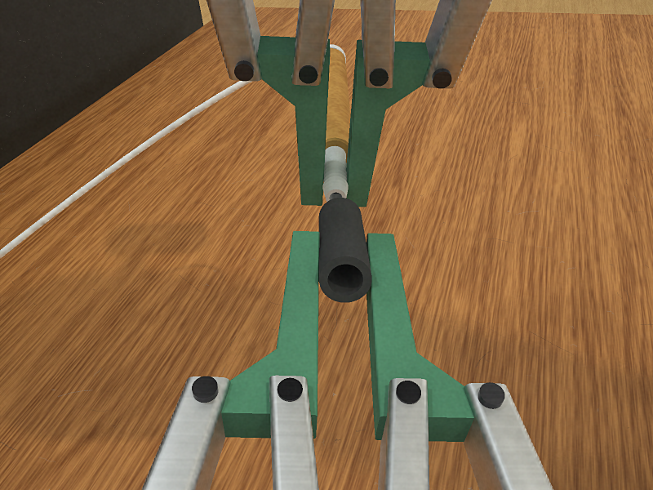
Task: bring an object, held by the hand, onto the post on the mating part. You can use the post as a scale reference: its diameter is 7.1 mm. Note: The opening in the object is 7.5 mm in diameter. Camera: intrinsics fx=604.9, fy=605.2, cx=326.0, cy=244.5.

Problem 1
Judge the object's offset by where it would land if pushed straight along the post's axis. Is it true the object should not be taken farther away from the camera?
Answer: Yes
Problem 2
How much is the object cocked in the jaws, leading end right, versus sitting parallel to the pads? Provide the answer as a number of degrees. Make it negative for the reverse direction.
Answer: 0.0
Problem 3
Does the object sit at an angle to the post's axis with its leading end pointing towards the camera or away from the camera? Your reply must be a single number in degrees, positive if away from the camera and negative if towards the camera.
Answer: 11.0
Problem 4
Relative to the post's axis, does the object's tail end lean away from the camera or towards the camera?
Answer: towards
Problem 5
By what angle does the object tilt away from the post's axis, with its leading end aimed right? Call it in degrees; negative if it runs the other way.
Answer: -0.9
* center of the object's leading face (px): [340, 217]
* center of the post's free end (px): [335, 198]
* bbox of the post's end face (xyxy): [325, 189, 346, 206]
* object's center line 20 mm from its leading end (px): [342, 250]
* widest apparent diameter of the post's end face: 20 px
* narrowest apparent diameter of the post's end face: 17 px
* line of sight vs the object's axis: 23.0°
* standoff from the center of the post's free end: 7.4 mm
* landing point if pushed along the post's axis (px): [339, 201]
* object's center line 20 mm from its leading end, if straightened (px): [342, 264]
